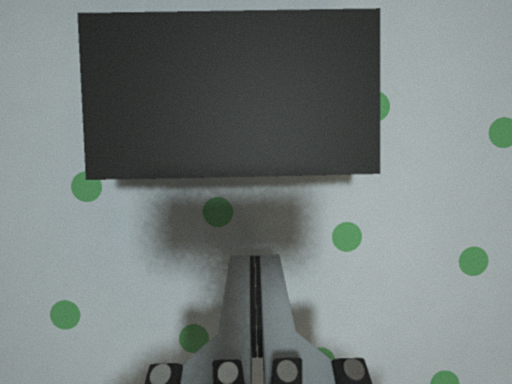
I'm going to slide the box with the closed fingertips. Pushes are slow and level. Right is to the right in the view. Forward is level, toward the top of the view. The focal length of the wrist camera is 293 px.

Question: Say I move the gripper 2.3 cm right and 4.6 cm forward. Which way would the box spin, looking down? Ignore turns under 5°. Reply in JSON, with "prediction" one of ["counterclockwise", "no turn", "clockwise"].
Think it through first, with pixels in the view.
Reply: The push goes from [255, 271] to [322, 139].
In the view, it goes mostly up.
The center of mass is at [234, 104].
The push's line passes right of the center of mass.
Pushing up, right of the center of mass, turns it counterclockwise.
Answer: {"prediction": "counterclockwise"}
